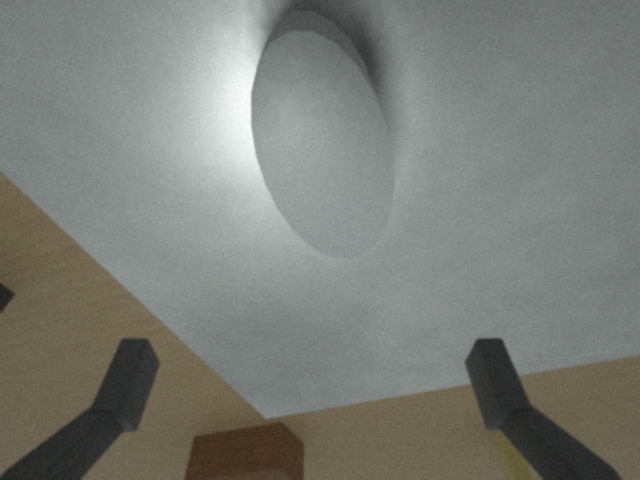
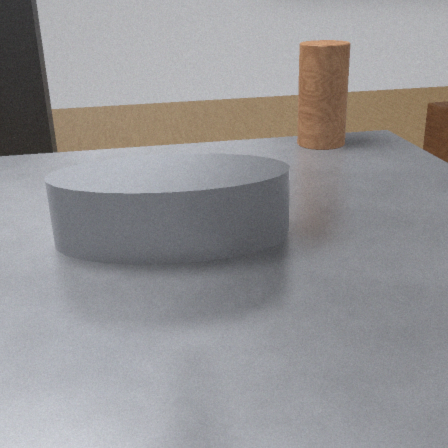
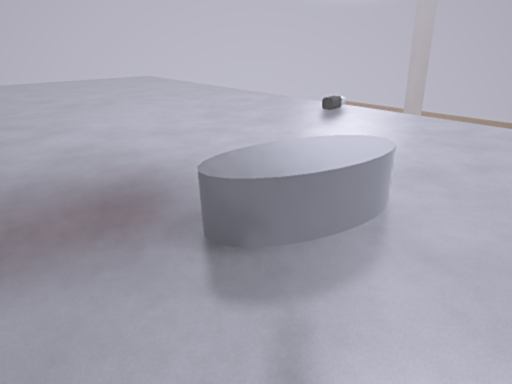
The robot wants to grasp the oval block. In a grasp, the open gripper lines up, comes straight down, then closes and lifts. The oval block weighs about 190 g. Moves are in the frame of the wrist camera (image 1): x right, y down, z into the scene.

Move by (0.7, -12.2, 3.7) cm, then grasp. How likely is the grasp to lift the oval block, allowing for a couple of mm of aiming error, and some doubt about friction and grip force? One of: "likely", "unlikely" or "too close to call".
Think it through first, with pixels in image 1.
Open fingertips: (213, 22) and (450, 25)
Their height above the table: 1.7 cm
Way in: clear.
The fingers overlap it by 1.9 cm from their tips.
They only catch its edge, so the first finger pushes it aside.
Answer: unlikely
